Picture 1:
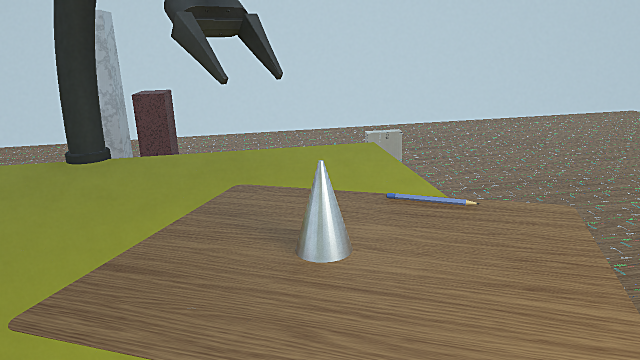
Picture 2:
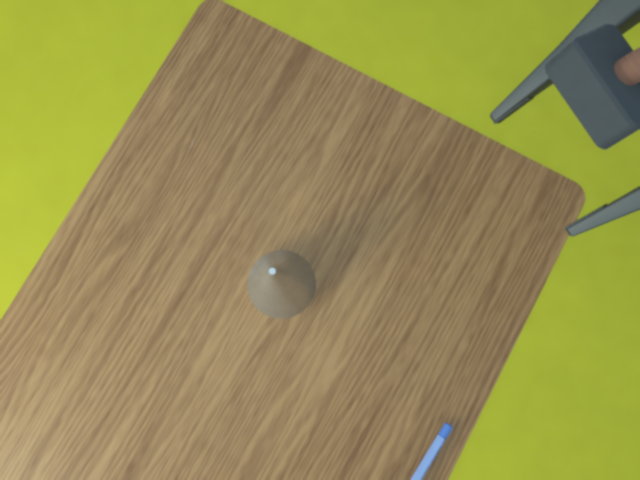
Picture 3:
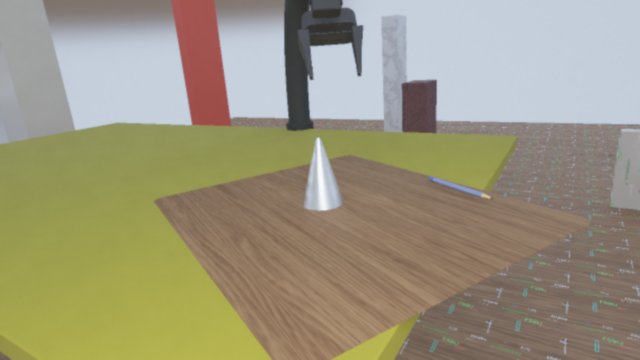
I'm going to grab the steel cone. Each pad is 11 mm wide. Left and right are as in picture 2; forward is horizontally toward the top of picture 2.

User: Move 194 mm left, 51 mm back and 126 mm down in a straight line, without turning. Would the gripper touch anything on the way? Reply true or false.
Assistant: false
